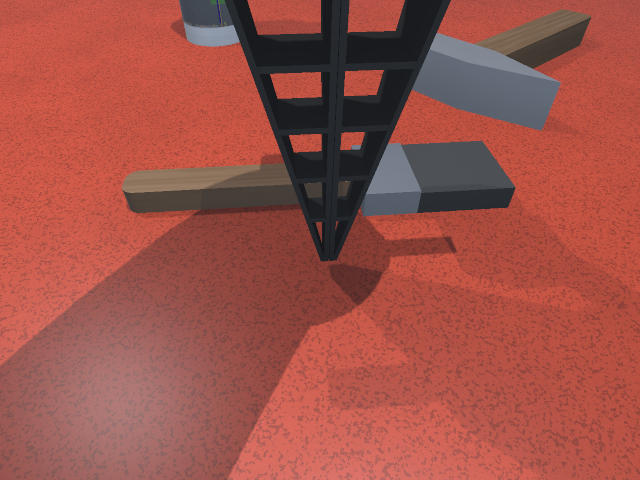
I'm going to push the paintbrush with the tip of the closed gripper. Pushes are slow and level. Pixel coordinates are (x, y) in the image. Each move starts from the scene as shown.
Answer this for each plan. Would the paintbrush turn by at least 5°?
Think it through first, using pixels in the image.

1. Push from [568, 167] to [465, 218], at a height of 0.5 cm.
Center of mass: [350, 179]
Looking along the push, its line passes 5.0 cm left of the center of mass.
Pushing on the left turns it clockwise.
Answer: Yes

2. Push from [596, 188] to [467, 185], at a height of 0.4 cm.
Center of mass: [350, 179]
Looking along the push, its line passes 0.1 cm right of the center of mass.
That leaves almost no lever to turn it.
Answer: No
